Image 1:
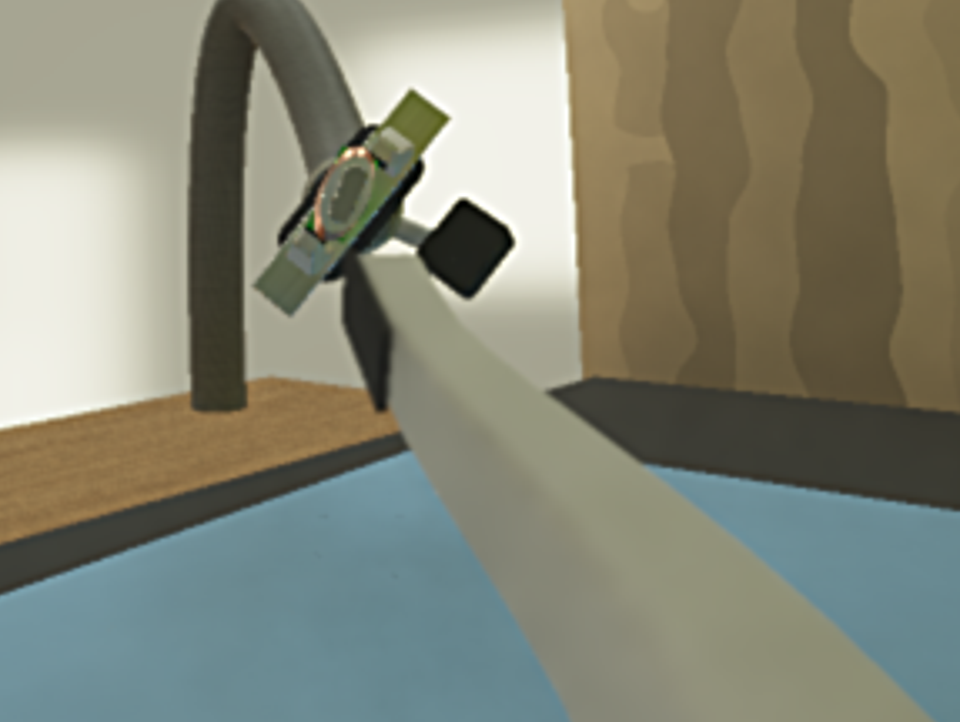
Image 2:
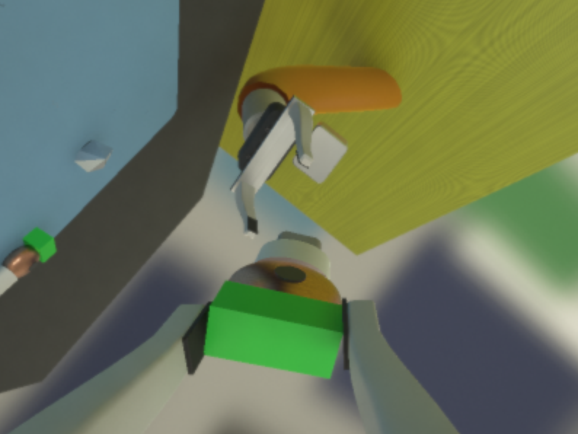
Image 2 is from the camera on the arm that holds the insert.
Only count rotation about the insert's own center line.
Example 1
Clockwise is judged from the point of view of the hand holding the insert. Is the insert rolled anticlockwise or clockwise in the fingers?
Clockwise

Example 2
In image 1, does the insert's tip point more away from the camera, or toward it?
Toward
